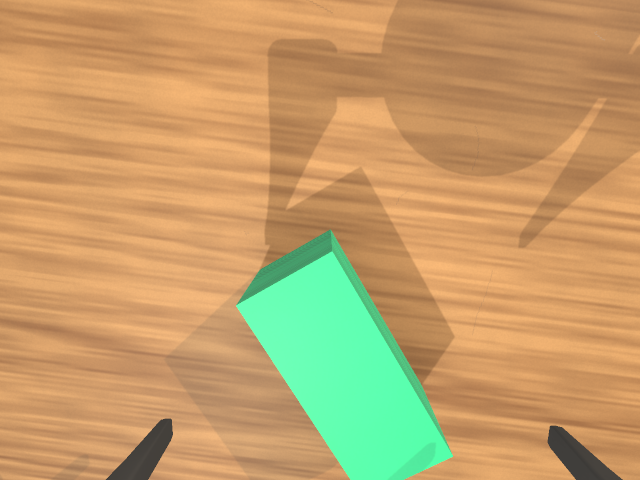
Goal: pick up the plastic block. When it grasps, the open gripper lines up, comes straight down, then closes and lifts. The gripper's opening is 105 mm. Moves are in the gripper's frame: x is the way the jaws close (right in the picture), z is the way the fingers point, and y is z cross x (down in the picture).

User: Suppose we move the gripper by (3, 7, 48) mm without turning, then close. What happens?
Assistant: It's held firmly, and lifts cleanly.

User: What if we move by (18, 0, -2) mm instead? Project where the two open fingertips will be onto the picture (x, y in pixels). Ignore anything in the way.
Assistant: (234, 434) and (621, 442)

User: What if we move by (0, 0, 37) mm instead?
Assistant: (212, 359) and (489, 363)

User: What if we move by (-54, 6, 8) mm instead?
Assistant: (9, 423) and (350, 430)

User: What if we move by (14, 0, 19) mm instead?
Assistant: (239, 387) and (556, 392)

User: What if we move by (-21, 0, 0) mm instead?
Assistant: (98, 425) and (472, 432)

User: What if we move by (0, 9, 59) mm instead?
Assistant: (228, 352) and (465, 356)
